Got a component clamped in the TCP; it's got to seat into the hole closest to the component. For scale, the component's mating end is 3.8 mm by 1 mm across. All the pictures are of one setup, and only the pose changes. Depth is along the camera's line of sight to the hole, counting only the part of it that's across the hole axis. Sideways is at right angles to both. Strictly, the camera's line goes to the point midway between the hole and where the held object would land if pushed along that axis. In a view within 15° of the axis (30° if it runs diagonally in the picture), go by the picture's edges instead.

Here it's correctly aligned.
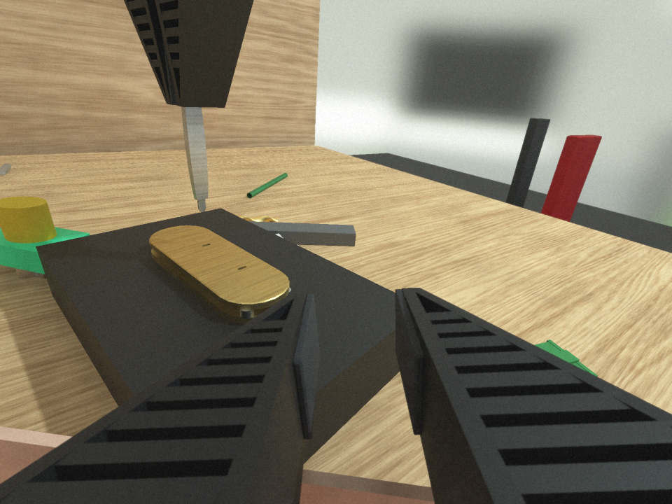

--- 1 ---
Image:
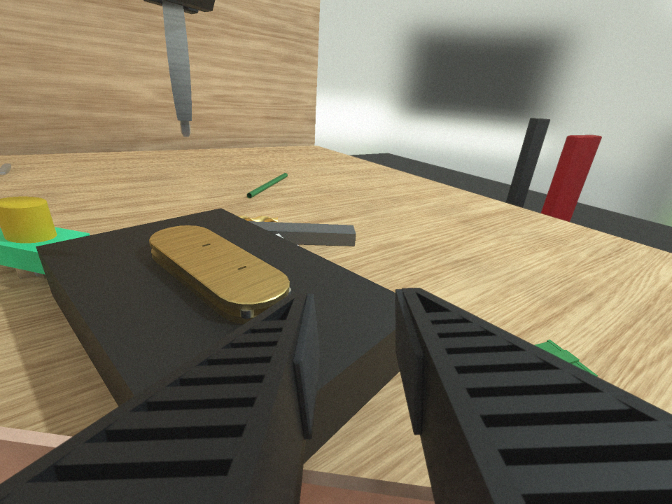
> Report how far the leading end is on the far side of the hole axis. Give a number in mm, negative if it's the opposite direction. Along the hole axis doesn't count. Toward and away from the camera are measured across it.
-1.5
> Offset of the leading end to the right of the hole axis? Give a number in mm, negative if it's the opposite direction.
-3.2
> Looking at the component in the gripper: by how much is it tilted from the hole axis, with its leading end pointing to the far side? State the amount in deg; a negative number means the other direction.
0
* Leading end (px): (186, 136)
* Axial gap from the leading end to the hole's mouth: 50.4 mm

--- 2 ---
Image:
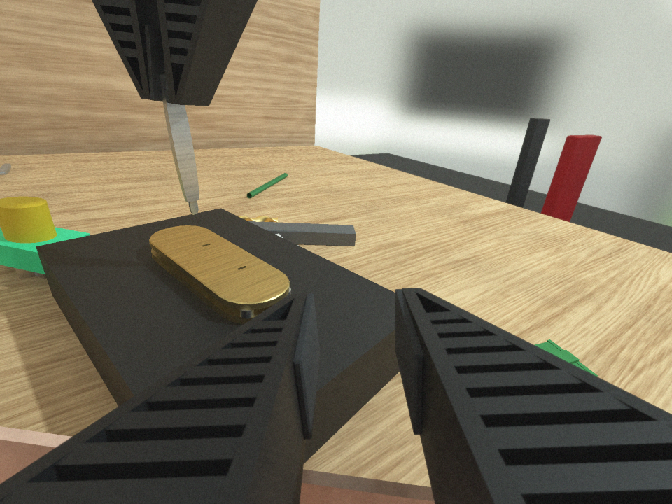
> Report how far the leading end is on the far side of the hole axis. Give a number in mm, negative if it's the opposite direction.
-6.1
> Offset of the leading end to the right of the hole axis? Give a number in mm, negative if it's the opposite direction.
-3.2
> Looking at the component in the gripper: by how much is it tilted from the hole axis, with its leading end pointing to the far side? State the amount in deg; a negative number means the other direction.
2
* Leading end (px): (195, 214)
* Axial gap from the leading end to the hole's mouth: 18.2 mm

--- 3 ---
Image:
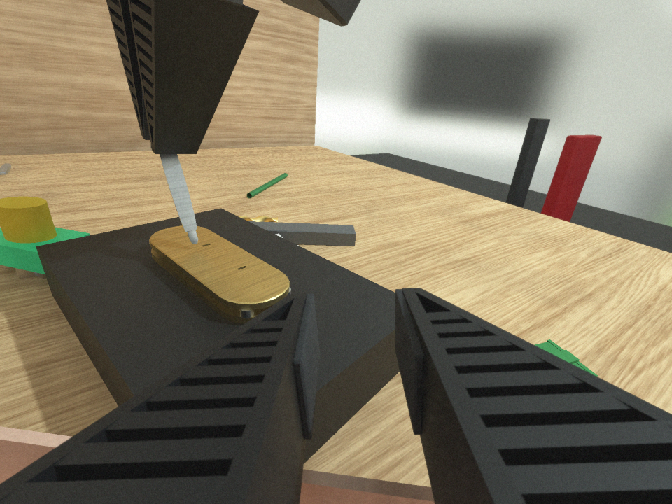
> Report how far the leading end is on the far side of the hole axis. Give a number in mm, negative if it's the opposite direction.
-3.6
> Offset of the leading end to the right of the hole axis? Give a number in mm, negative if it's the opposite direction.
-4.7
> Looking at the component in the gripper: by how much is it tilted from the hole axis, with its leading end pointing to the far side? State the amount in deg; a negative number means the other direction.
-25
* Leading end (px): (195, 243)
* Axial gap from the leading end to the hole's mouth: 2.9 mm

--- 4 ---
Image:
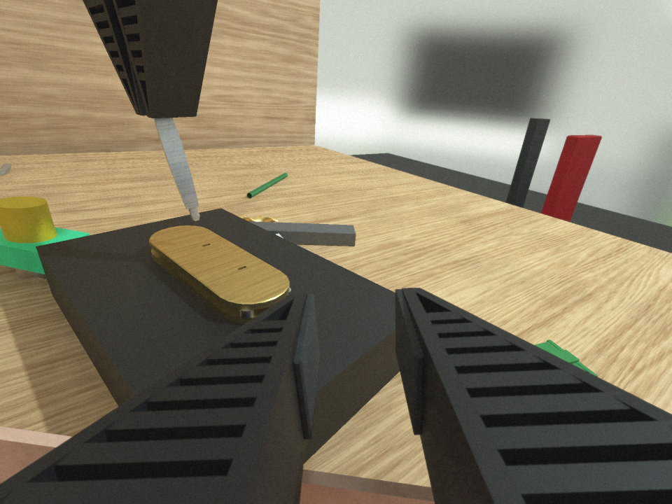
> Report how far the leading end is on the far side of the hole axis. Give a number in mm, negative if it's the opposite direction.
-1.0
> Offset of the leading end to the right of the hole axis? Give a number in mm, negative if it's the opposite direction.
-2.9
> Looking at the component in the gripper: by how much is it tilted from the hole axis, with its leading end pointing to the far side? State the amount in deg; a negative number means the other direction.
-7
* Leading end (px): (196, 220)
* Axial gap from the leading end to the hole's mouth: 13.3 mm

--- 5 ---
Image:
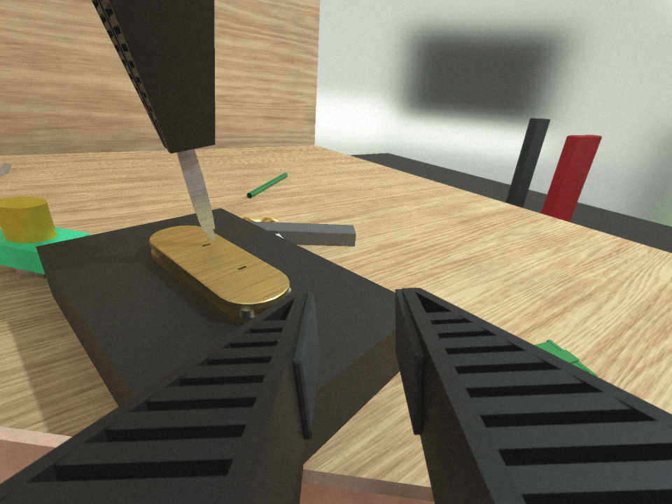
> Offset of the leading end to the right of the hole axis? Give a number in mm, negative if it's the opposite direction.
3.0
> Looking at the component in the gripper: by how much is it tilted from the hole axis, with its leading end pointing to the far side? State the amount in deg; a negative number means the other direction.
4
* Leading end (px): (212, 240)
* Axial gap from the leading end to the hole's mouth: 2.3 mm

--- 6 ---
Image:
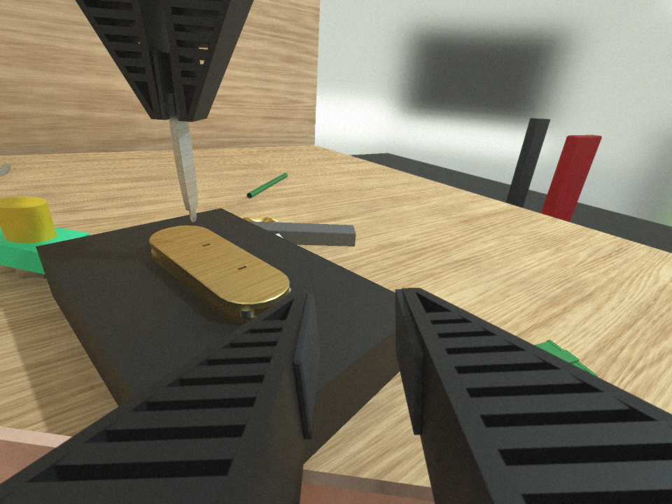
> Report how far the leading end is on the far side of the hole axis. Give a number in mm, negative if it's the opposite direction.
2.6
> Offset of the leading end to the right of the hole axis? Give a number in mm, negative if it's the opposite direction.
-4.1
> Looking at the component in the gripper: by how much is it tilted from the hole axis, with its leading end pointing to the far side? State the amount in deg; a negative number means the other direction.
3
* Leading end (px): (194, 221)
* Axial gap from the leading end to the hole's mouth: 11.6 mm

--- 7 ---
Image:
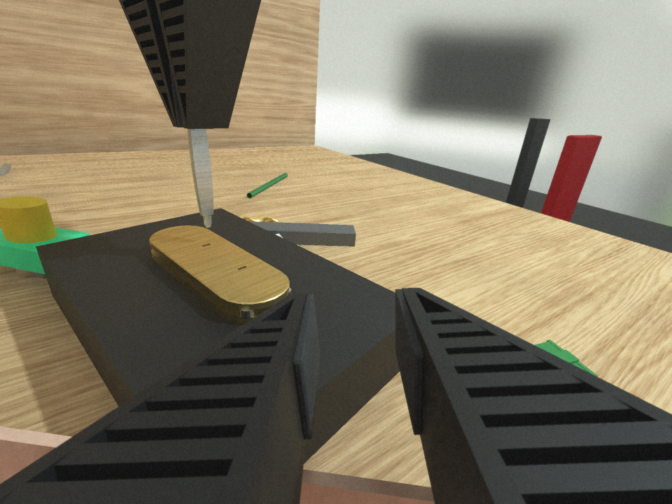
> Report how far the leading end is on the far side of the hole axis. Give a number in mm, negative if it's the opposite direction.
2.5
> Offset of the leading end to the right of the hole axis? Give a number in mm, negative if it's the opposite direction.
1.9
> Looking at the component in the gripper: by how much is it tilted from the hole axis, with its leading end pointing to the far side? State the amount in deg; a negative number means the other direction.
-3
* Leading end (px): (208, 227)
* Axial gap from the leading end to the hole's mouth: 8.2 mm
